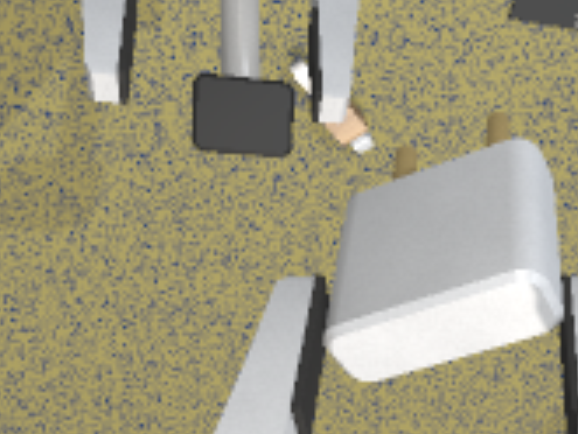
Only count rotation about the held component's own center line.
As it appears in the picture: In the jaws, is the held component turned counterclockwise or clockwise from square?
counterclockwise
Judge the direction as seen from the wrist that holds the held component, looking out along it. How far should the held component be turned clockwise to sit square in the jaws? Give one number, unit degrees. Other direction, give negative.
23.1
